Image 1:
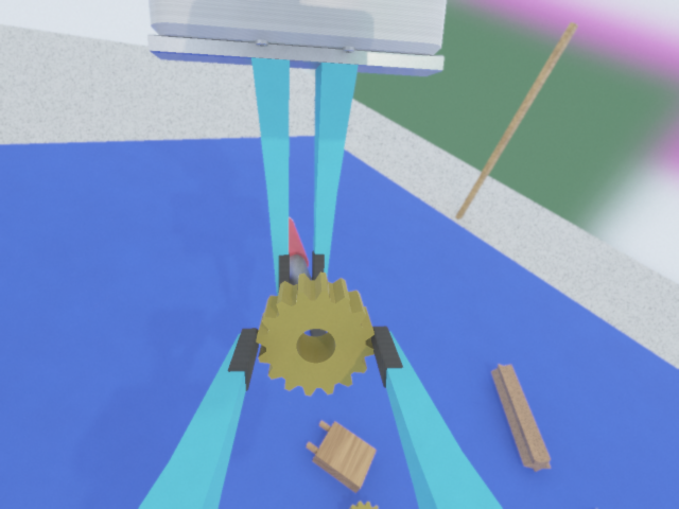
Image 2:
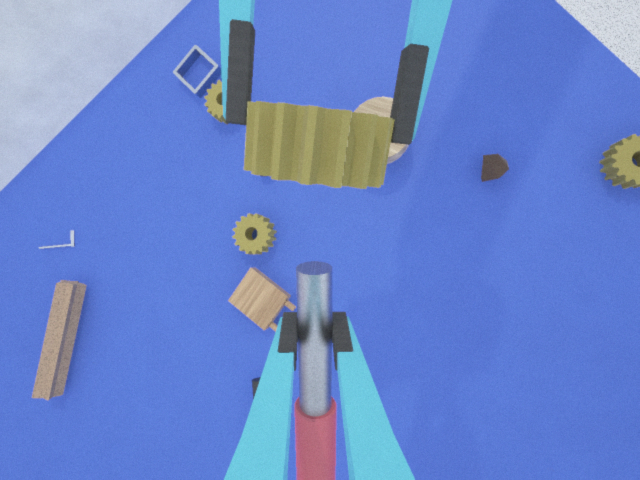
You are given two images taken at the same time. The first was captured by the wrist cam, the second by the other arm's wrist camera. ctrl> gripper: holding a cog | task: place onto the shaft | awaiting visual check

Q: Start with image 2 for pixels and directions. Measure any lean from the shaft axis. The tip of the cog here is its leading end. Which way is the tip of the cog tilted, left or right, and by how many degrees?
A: Left, 7 degrees
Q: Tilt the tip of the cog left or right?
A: Right
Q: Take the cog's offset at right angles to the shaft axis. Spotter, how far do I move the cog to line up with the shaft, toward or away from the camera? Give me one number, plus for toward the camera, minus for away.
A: -5 mm
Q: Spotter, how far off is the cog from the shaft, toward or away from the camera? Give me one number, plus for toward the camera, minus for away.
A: +5 mm
